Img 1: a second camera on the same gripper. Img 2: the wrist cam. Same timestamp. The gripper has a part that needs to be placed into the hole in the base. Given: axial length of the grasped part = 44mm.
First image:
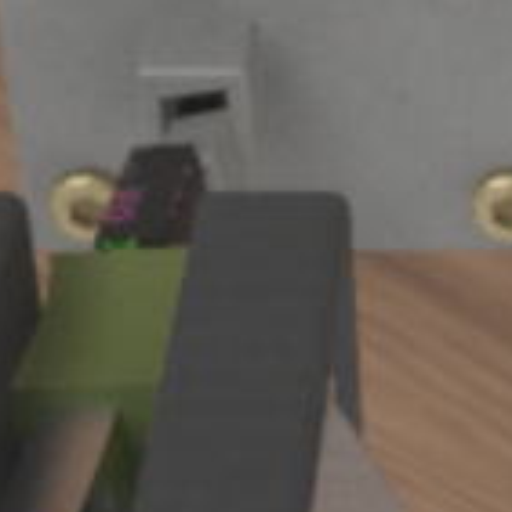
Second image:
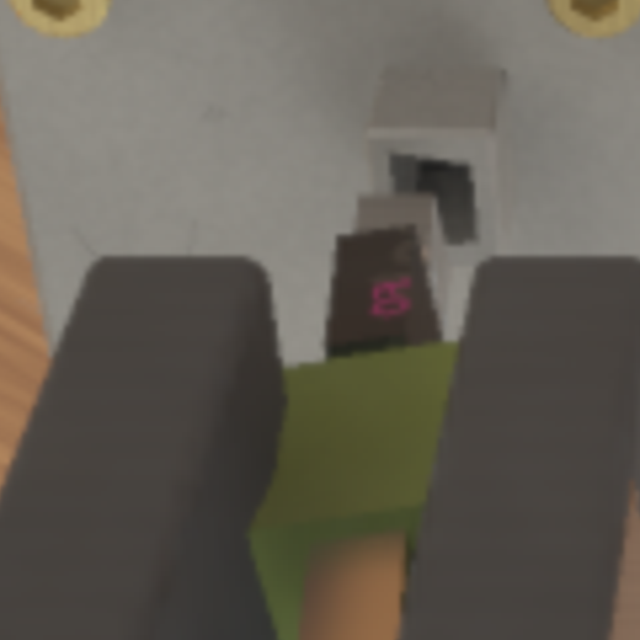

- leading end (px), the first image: [210, 146]
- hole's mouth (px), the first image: [196, 131]
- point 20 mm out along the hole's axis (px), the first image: [159, 296]
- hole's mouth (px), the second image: [434, 203]
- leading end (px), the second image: [406, 233]
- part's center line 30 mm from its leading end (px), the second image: [378, 552]
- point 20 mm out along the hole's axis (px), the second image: [386, 403]
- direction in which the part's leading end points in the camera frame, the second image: [-0.09, -0.54, 0.84]
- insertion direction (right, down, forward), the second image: [0.00, -0.55, 0.83]
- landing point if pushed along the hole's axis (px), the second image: [412, 208]
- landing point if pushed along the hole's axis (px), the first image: [214, 126]
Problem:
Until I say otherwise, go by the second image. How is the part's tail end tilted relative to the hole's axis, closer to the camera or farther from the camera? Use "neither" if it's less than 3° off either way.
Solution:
neither
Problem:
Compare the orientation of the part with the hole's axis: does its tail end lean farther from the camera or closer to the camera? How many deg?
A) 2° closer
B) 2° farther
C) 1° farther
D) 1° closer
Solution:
A
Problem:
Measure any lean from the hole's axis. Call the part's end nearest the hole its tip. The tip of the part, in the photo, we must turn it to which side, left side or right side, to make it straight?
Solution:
right
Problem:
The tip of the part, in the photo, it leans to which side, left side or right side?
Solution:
left
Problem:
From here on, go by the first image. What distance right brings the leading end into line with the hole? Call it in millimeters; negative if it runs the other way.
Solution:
-1.2
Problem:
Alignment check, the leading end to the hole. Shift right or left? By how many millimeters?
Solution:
left, 1.2 mm
